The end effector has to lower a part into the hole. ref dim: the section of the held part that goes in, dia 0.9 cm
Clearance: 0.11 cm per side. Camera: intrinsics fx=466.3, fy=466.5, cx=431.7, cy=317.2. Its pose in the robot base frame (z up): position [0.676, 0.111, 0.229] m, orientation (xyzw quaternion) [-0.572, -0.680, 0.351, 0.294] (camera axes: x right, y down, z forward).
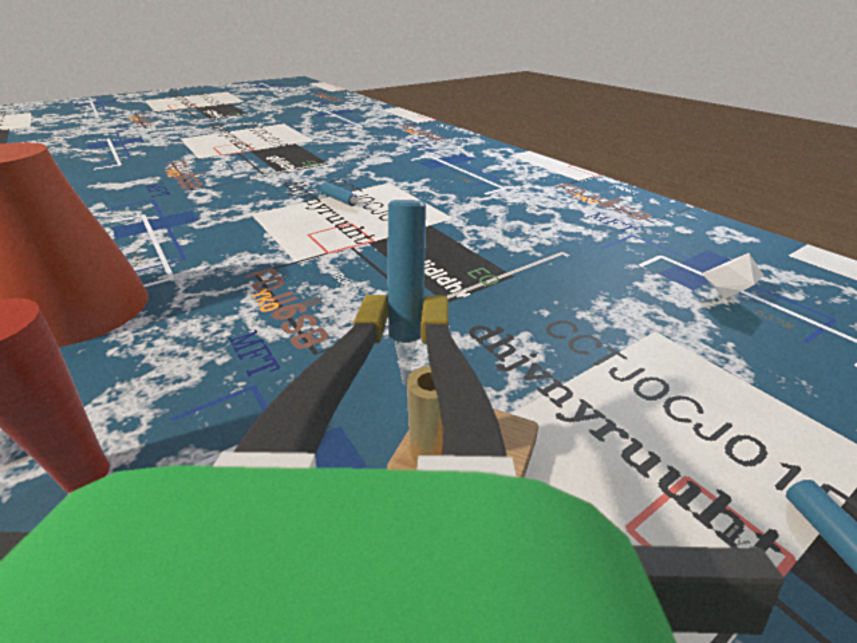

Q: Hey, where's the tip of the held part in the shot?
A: (405, 384)

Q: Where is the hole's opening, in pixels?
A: (430, 381)

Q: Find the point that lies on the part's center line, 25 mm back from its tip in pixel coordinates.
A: (405, 325)

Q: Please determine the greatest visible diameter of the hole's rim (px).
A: 27

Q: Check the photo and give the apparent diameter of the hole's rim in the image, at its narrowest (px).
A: 19

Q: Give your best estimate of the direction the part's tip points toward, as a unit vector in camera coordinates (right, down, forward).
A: [-0.03, 0.94, 0.34]

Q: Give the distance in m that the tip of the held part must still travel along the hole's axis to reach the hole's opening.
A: 0.0026 m

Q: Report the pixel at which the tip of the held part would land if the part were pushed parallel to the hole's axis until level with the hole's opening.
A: (405, 388)

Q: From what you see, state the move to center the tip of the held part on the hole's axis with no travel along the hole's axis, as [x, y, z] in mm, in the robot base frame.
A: [-5.9, 9.2, 0.0]

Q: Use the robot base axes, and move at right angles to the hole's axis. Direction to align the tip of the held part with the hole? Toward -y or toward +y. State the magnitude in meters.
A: 0.0092 m +y

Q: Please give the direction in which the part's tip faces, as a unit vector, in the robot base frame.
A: [0.27, 0.02, -0.96]

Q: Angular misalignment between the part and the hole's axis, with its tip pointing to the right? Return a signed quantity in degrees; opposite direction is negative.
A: -2.5

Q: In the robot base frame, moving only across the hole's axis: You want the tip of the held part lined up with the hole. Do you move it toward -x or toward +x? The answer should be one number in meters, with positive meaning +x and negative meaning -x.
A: -0.0059

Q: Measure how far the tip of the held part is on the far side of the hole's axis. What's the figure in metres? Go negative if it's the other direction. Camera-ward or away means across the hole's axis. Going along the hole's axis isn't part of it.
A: -0.0038

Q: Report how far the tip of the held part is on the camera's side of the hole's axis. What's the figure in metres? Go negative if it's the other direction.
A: 0.0038

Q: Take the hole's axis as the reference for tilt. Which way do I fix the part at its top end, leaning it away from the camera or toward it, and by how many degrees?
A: Toward the camera, 15.6°

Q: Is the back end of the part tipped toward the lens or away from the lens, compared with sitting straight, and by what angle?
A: Away from the lens, 15.6°
